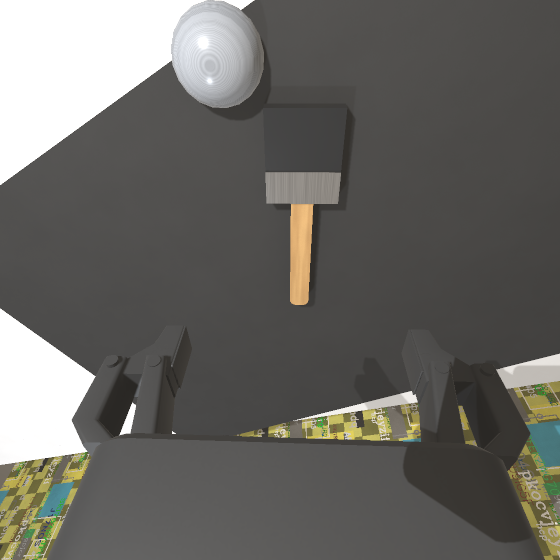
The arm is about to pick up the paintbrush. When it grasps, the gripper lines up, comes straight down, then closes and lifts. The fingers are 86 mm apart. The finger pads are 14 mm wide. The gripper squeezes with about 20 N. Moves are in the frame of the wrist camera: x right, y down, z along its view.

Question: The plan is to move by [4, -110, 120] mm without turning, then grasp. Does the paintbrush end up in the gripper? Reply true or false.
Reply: false

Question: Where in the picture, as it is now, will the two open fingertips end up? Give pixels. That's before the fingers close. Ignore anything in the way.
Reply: [235, 161] and [353, 161]

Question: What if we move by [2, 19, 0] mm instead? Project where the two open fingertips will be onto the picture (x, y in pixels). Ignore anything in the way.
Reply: [193, 385] and [408, 390]

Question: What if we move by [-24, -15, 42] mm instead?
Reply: [164, 296] and [329, 298]

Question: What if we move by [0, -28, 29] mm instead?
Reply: [204, 269] and [383, 271]

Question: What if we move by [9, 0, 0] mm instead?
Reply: [210, 337] and [426, 341]

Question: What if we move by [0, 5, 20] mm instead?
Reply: [200, 340] and [389, 344]

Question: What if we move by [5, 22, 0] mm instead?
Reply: [200, 392] and [416, 397]

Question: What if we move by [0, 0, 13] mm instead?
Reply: [196, 332] and [394, 336]
